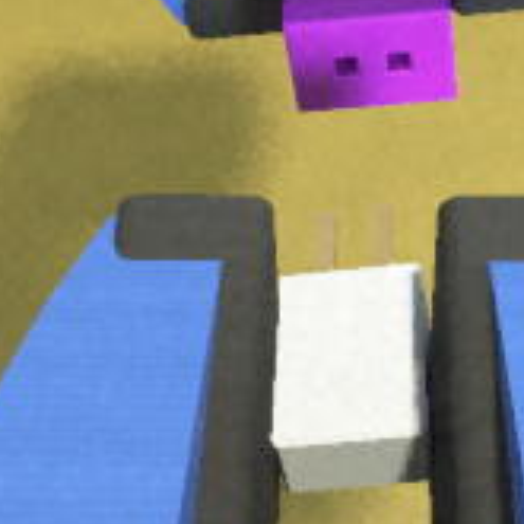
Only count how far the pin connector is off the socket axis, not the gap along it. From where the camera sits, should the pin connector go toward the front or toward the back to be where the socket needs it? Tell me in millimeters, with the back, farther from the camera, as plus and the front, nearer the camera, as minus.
-2.5 mm
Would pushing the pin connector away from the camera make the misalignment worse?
Yes
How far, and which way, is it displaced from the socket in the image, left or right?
1.1 mm left
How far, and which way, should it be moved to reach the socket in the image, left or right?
1.1 mm right
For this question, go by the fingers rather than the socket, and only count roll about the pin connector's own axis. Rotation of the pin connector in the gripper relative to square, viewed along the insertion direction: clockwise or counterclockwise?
Counterclockwise
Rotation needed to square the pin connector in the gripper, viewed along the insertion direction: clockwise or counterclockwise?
Clockwise
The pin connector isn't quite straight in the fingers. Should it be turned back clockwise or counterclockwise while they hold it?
It should be turned back clockwise, 8 degrees.
